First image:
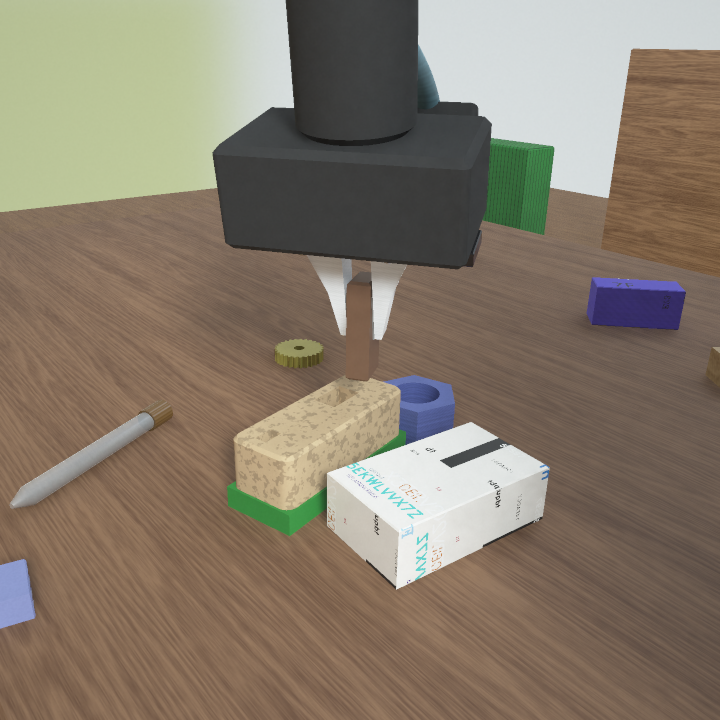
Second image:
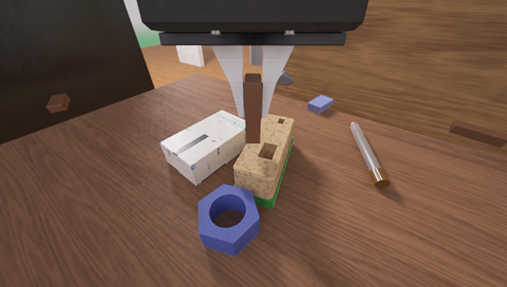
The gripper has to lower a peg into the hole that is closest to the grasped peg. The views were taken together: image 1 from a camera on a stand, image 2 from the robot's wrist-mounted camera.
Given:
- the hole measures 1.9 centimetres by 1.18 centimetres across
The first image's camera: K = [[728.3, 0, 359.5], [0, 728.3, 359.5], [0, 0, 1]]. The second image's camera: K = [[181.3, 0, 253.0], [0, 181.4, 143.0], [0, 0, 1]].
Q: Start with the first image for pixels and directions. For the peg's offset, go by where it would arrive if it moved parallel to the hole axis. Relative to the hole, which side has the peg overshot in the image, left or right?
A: Right

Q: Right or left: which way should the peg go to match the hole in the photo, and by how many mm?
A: Left, 12 mm

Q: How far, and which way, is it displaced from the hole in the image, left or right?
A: 12 mm right

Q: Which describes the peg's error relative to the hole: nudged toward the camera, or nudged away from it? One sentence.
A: It's nudged toward the camera.

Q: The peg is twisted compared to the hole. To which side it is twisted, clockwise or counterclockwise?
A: Counterclockwise

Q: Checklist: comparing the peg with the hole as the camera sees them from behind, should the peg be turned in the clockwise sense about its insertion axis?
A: Yes

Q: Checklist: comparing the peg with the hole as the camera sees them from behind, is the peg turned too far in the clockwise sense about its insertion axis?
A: No
